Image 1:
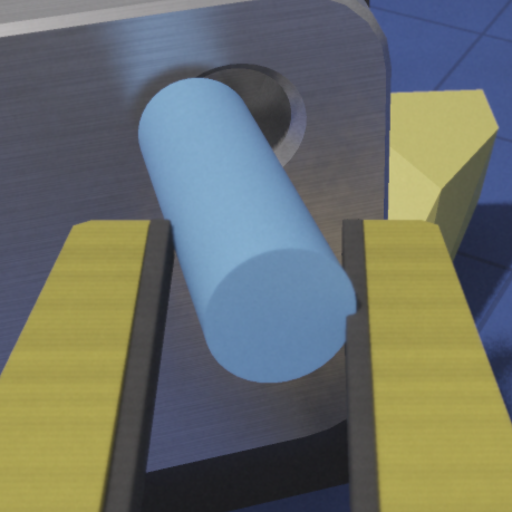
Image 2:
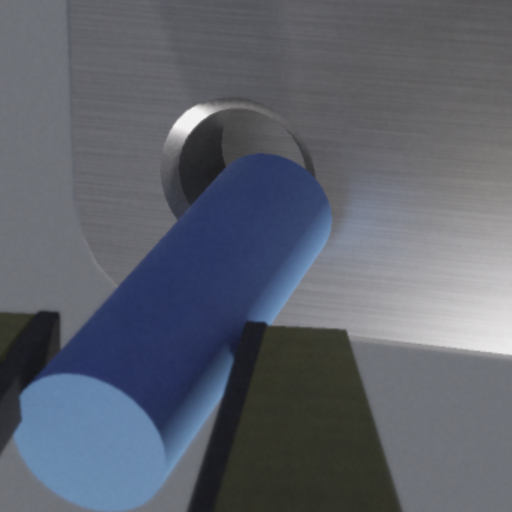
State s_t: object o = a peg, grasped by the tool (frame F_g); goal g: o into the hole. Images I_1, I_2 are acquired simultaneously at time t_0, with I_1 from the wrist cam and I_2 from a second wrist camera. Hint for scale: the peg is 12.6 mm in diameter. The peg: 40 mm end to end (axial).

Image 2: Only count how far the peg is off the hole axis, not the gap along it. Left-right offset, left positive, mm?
-4.7 mm
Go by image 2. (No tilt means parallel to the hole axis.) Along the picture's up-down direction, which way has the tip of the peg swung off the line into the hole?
Upward
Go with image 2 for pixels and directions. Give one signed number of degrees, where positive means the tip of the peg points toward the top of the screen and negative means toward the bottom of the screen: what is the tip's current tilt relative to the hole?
11.5
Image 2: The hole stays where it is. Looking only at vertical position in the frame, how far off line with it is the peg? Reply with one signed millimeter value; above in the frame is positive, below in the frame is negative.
-2.5 mm
